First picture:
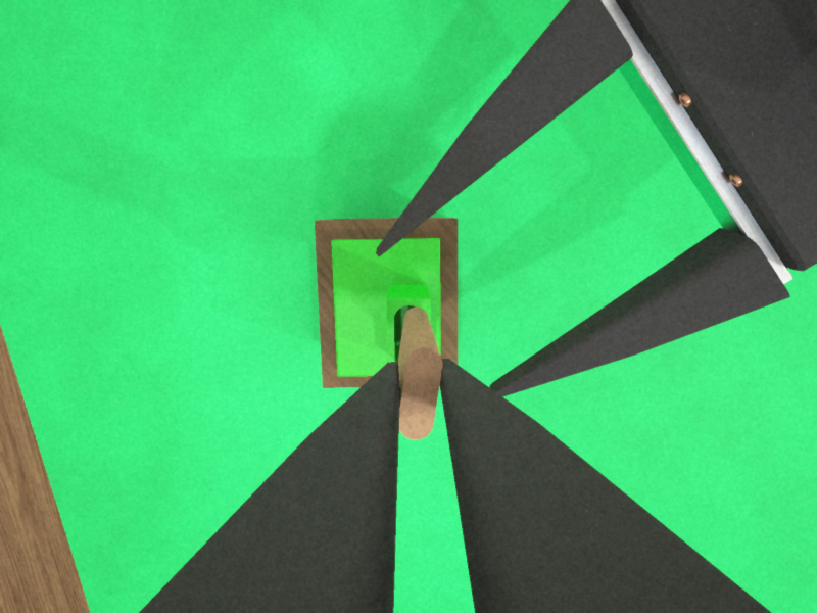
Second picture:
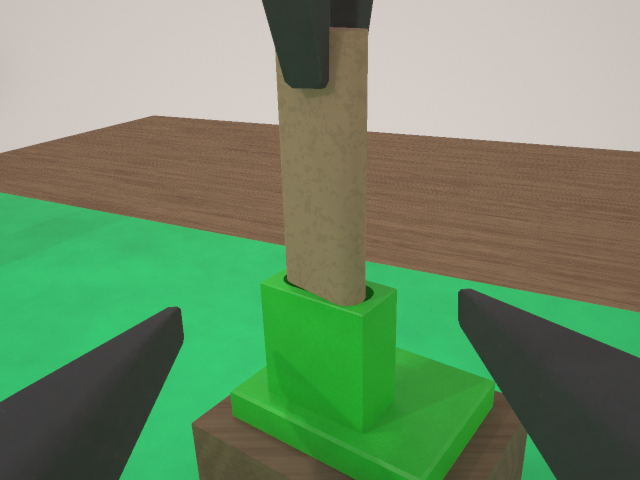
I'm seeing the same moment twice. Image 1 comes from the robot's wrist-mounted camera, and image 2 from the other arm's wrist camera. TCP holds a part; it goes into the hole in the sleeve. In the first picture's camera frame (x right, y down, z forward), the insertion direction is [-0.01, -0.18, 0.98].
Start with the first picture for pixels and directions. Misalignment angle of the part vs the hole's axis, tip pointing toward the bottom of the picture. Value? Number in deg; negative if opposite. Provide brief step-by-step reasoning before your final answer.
Tip at (413, 339)
50 mm back along its center line: (417, 371)
If it were straight, that would be at (414, 375)
The difference has a component of 3.1 px toward the top of the picture
At about 2.8 px/mm, that's 3.1 / 2.8 = 1.1 mm
Its tail end leans asin(1.1 / 50) = 1° that way, so its tip points toward the bottom of the picture
Answer: 1
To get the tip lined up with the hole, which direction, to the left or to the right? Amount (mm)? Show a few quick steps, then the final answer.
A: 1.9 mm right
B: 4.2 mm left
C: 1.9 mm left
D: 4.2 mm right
Tip at (413, 339), hole at (408, 340)
Gap along the axis ≈ 0.5 mm
Pushed straight in, it lands at (413, 338)
Its miss has a component of 4.4 px to the right
Scale that way ≈ 2.27 px/mm
Offset = 4.4 / 2.27 = 1.9 mm
Answer: C
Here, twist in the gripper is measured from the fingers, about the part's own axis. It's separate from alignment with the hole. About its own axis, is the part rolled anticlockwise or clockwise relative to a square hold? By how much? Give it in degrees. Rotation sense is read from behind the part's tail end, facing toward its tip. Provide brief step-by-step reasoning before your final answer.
Across its tip, its midline runs from (401, 337) to (425, 340)
Square in the fingers, that would run from (401, 340) to (425, 338)
So it's rolled about 12° clockwise
Answer: 12° clockwise
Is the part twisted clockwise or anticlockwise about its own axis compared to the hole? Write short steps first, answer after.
Across its tip, its midline runs from (401, 337) to (425, 340)
Matched to the hole, that would run from (401, 339) to (425, 339)
So it's rolled about 9° clockwise
Answer: Clockwise
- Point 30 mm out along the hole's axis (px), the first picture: (409, 359)
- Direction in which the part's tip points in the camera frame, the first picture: [-0.03, -0.16, 0.99]
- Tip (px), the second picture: (324, 286)
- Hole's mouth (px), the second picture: (327, 285)
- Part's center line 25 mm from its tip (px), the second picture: (323, 209)
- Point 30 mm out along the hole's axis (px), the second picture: (324, 191)
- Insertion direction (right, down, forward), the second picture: [0.03, 0.92, 0.38]
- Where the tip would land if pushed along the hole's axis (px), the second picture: (324, 288)
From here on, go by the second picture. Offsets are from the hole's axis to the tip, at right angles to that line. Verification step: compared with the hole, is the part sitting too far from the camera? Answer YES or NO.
NO
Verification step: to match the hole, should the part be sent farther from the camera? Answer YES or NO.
YES
